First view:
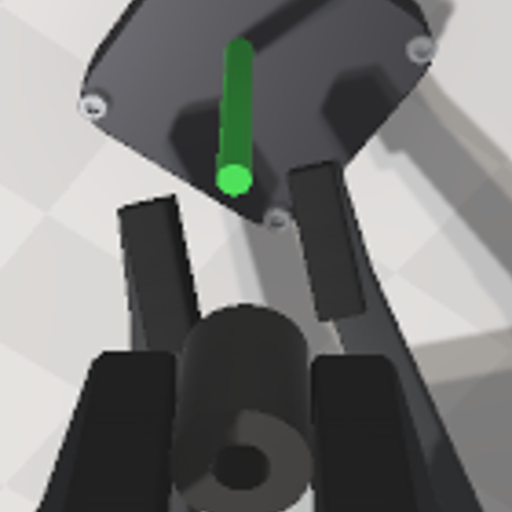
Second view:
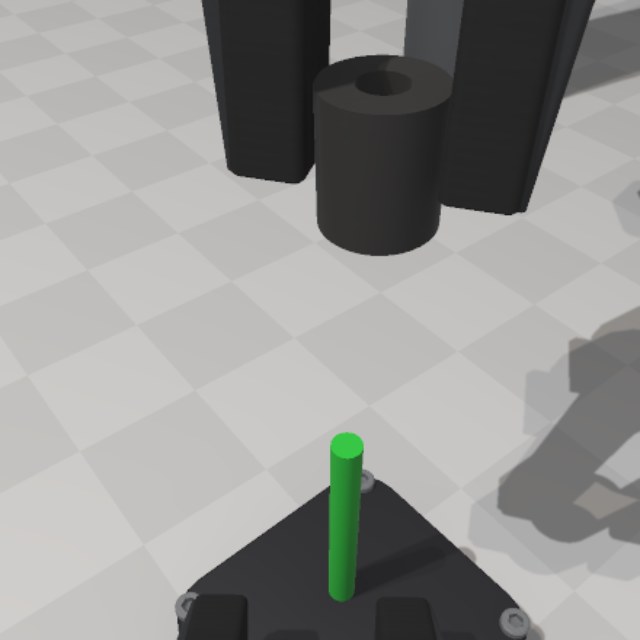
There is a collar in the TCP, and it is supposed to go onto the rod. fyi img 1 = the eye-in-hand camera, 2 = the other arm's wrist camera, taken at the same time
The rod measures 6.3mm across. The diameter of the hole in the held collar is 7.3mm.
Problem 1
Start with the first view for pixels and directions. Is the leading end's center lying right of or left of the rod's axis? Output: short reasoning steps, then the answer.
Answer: Leading end at (246, 355), rod at (234, 180)
Gap along the axis ≈ 49.4 mm
Pushed straight on, it lands at (249, 169)
Its miss has a component of 15.1 px right
Scale that way ≈ 5.56 px/mm
Offset = 15.1 / 5.56 = 2.7 mm
Answer: right
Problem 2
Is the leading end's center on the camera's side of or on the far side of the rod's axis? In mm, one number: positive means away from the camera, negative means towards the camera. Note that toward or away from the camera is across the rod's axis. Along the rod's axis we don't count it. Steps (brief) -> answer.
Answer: The first view: leading end at (246, 355), rod at (234, 180)
The second view: leading end at (377, 220), rod at (347, 445)
Let g be the gap along the axis, d the offset away from the first view's camera, and s the offset to the right in the first view
s ≈ 2.7 mm
In the first view it looks 23.6 mm out along the axis: 0.52 g + 0.86 d - 0.01 s = 23.6
In the second view it looks 31.9 mm out along the axis: 0.62 g - 0.77 d - 0.17 s = 31.9
Solving: g = 49.3 mm, d = -2.3 mm
Answer: -2.3
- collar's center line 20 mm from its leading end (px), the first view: (241, 466)
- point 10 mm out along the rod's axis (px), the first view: (232, 210)
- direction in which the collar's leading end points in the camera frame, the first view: [0.02, -0.35, 0.94]
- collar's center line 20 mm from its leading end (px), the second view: (383, 84)
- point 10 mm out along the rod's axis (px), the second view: (348, 410)
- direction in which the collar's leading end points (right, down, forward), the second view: [0.02, 0.72, 0.69]
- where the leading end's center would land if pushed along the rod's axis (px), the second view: (363, 439)
